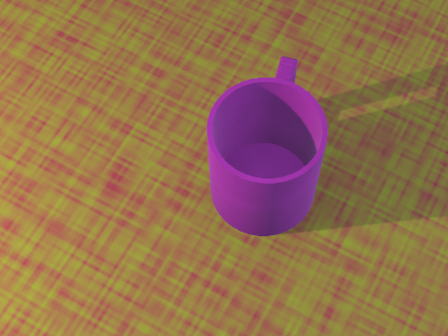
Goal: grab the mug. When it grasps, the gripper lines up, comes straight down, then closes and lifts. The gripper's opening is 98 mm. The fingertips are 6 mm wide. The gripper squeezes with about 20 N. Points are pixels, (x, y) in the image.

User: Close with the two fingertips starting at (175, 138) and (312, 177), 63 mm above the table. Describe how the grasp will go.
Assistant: A finger hits the mug on the way in.
